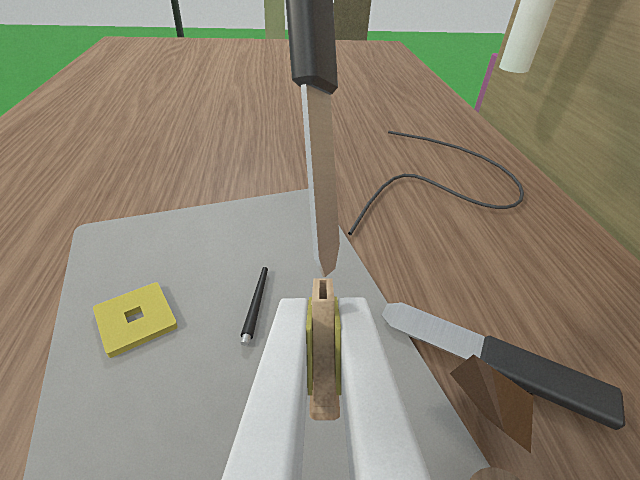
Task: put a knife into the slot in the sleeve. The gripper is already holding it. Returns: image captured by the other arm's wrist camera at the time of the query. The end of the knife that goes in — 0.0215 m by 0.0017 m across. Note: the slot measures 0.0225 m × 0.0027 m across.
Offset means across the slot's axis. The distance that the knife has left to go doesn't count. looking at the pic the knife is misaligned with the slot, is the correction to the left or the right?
to the left

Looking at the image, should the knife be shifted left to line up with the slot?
Yes

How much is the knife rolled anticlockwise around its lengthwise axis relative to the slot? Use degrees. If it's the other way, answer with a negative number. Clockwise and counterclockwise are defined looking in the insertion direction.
-21

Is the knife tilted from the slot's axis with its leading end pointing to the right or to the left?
Right

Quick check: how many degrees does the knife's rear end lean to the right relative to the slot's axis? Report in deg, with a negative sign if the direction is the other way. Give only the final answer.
-3

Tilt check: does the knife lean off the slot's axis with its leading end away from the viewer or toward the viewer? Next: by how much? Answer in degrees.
1 deg away

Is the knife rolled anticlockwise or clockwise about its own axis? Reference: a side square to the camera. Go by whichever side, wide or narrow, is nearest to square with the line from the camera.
Clockwise
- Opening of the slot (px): (322, 288)
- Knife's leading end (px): (329, 272)
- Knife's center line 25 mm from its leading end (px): (324, 201)
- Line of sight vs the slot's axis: 73 deg
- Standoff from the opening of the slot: 6 mm
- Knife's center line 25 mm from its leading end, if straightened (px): (328, 201)
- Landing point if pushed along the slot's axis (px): (329, 290)
